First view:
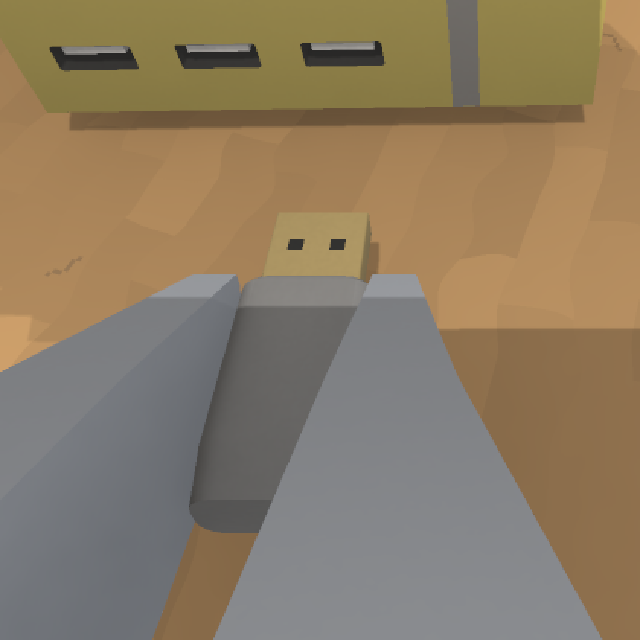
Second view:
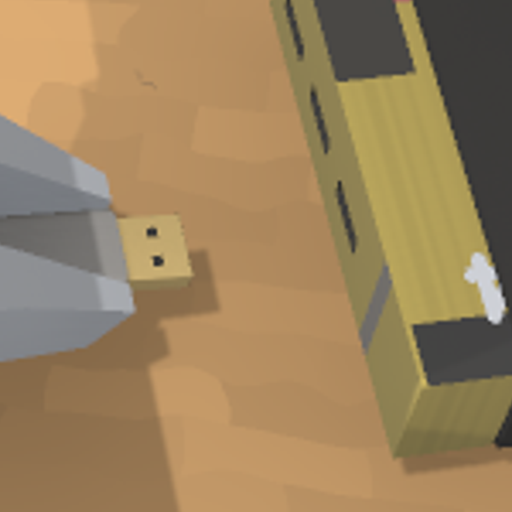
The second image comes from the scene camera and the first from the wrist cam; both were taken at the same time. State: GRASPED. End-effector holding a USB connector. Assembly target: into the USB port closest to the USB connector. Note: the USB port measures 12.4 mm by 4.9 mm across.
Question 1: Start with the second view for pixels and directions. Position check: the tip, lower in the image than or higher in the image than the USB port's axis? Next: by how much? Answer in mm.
Lower, 2 mm
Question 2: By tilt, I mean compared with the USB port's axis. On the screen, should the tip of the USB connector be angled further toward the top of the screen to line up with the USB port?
Yes
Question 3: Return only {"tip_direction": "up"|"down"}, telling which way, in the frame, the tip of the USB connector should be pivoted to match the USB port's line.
{"tip_direction": "up"}
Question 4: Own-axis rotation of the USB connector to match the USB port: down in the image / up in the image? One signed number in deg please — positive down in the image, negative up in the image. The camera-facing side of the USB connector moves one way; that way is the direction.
-1
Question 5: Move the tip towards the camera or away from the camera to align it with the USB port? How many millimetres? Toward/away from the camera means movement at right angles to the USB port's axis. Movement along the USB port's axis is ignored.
Towards, 4 mm
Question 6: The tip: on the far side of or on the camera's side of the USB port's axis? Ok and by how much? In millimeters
Far side, 4 mm
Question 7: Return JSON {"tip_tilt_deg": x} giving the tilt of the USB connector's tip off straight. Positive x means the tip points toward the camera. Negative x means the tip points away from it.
{"tip_tilt_deg": -6}
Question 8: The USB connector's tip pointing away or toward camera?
away
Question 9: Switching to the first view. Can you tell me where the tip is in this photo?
(325, 222)
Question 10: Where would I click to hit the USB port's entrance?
(342, 54)
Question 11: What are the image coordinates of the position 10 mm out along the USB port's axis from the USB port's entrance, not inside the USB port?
(335, 100)
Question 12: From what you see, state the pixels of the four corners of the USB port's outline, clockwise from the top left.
(299, 42), (381, 41), (384, 65), (305, 66)
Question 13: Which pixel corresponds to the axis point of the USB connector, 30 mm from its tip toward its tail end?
(283, 438)
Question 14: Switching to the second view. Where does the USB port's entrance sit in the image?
(346, 216)
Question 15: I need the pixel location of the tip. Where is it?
(183, 250)
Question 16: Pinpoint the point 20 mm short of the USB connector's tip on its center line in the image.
(72, 258)
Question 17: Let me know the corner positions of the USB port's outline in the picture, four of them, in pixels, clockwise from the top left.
(339, 178), (357, 242), (352, 255), (335, 191)
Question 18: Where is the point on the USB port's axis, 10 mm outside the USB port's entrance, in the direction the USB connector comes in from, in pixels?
(290, 223)
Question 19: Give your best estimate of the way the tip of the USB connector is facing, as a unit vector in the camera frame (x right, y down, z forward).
[0.97, -0.03, 0.22]
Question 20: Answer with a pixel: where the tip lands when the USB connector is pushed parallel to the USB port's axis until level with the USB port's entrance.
(342, 230)
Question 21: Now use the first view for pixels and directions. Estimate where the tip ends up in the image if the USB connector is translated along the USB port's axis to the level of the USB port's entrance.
(348, 75)
